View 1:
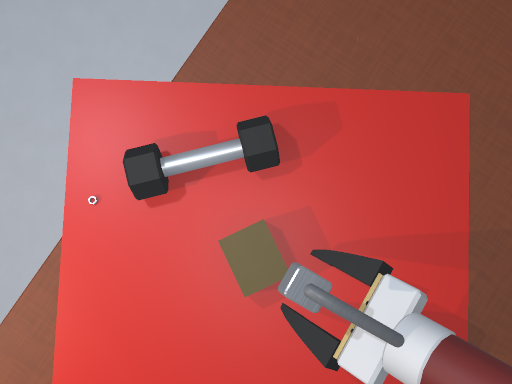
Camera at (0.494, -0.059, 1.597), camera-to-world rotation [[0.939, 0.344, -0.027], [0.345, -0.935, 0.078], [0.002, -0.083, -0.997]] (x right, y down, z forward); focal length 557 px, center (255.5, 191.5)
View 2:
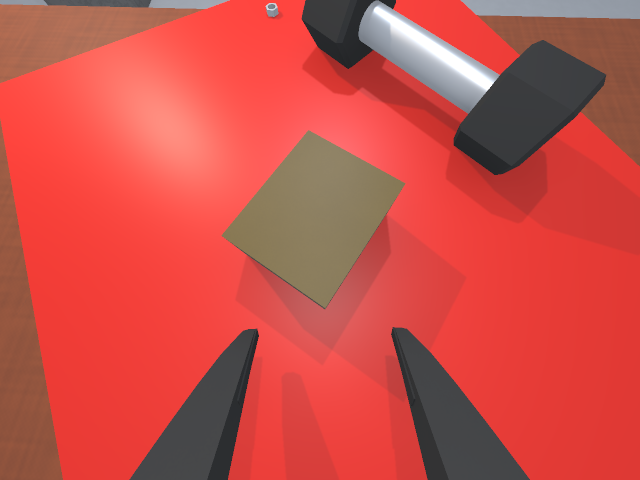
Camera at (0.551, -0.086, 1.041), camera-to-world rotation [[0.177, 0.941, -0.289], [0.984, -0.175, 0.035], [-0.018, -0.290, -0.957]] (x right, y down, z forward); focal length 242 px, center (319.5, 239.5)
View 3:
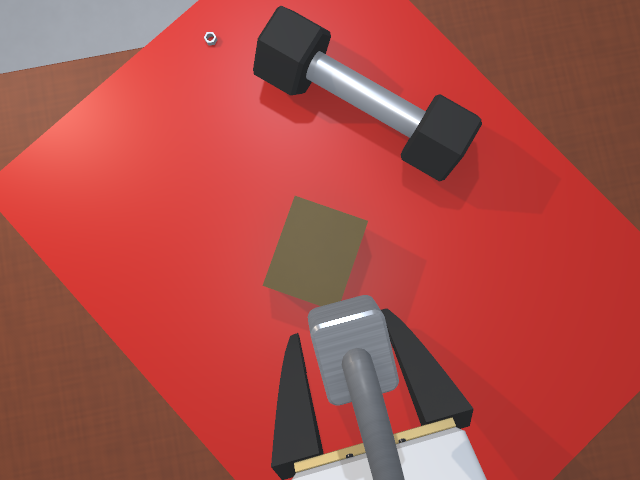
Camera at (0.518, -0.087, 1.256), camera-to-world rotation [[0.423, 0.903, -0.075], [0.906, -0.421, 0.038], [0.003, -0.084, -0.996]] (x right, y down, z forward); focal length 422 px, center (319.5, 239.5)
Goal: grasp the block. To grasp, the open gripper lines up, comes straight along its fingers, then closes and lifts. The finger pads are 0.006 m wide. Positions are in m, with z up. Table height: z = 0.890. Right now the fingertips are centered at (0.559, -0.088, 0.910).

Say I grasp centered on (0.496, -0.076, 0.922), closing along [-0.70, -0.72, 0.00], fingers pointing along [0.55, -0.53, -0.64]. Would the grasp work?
Yes.
